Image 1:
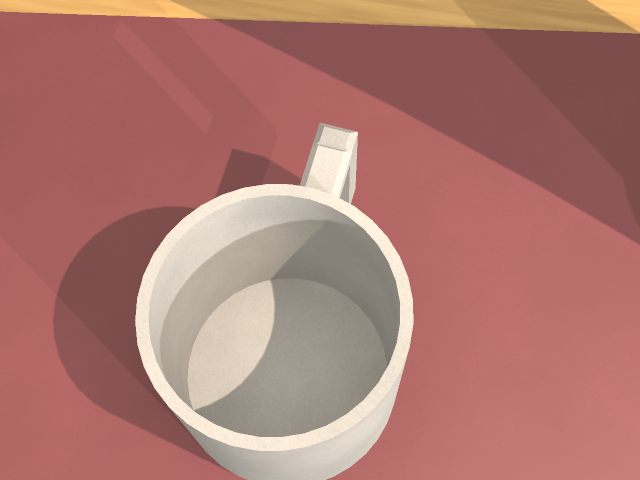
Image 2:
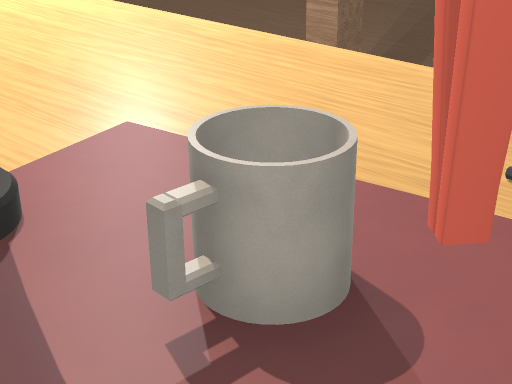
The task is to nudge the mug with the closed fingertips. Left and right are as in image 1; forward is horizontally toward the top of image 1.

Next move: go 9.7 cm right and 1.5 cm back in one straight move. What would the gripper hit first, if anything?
The mug
